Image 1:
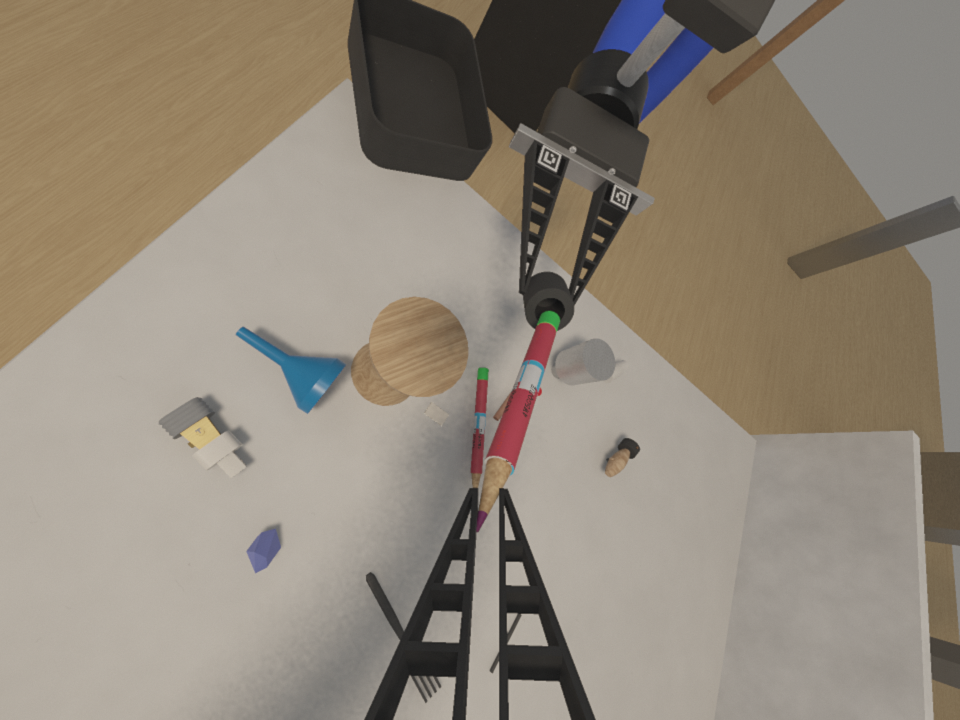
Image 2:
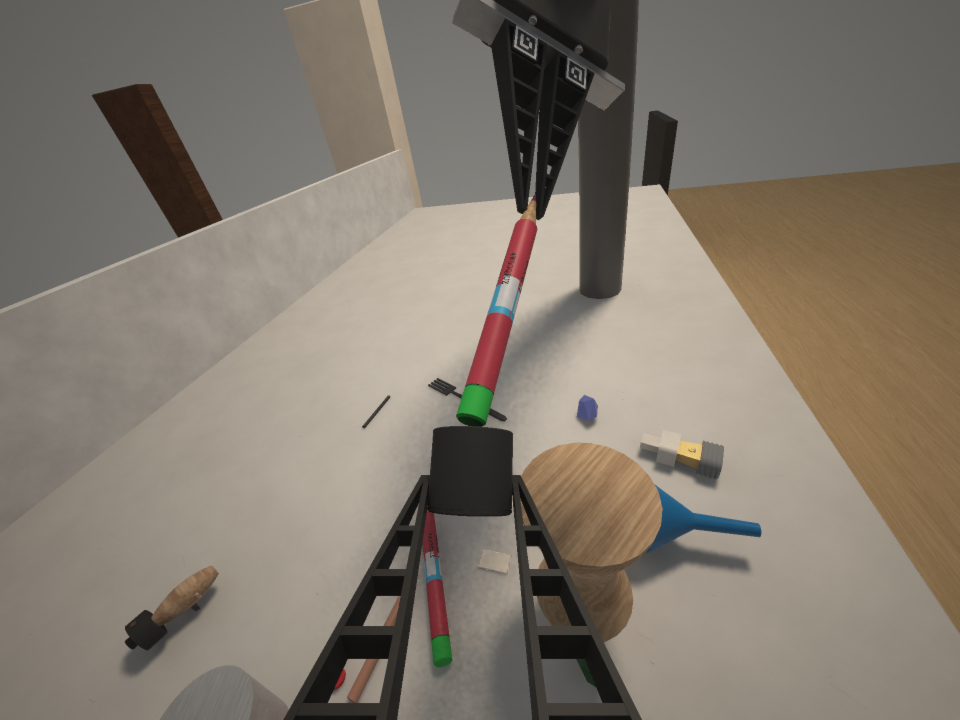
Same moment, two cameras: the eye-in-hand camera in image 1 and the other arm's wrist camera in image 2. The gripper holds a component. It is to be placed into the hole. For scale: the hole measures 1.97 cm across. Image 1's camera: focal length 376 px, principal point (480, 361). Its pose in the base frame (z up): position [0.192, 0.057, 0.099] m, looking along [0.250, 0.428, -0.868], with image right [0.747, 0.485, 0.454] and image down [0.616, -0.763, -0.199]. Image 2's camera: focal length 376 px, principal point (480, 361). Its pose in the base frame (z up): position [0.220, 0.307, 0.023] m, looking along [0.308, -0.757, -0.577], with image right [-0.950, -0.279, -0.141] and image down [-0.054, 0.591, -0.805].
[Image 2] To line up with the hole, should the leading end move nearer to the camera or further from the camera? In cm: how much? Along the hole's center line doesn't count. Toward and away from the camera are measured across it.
0.31 cm nearer
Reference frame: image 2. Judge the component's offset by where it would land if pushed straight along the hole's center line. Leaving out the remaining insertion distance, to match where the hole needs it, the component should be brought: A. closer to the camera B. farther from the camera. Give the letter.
A
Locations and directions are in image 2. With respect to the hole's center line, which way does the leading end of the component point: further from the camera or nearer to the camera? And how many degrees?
11° nearer
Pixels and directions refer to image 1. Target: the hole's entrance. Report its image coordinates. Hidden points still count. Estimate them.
(549, 311)
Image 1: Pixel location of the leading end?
(549, 319)
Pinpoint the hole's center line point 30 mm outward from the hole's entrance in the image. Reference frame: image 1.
(555, 334)
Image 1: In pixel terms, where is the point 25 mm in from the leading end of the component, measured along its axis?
(542, 340)
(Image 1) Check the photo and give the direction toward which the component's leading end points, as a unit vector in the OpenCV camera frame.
[0.32, -0.60, 0.73]
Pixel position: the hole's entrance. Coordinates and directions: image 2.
(473, 431)
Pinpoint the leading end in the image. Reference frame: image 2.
(470, 422)
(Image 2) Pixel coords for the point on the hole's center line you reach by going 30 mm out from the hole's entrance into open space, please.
(476, 360)
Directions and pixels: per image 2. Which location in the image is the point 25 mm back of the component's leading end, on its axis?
(485, 370)
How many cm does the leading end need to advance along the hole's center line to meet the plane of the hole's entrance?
0.41 cm
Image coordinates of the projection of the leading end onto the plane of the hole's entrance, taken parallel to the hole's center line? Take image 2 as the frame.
(469, 432)
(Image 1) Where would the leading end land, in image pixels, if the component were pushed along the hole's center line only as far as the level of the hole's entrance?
(549, 316)
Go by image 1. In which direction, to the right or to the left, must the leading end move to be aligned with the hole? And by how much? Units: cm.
0.10 cm right
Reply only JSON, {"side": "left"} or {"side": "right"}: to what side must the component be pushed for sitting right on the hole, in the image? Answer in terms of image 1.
{"side": "right"}
